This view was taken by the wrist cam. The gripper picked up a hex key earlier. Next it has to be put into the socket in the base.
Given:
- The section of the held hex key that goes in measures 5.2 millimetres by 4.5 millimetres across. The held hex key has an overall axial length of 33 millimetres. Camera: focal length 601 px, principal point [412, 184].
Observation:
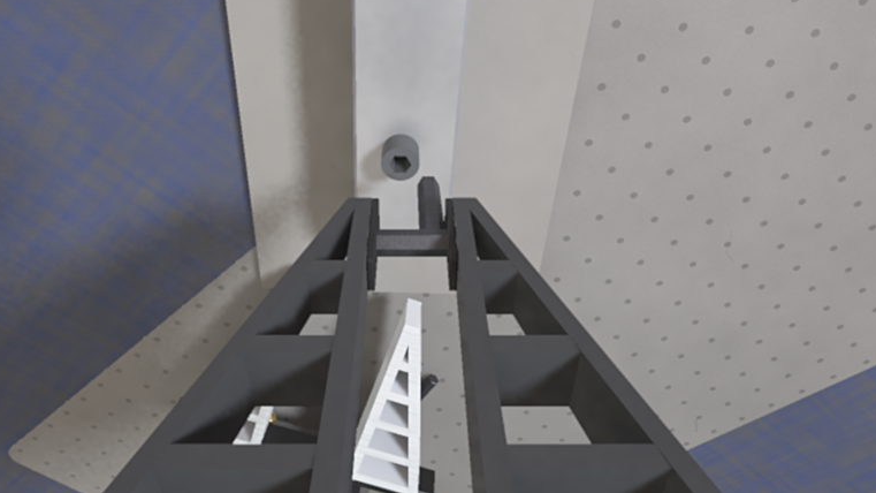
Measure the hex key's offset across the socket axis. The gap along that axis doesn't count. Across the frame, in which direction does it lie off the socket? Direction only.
right
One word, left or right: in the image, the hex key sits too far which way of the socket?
right
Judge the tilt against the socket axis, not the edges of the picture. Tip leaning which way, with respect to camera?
Away from the camera.
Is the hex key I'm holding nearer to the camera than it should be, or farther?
It's nearer than it should be.
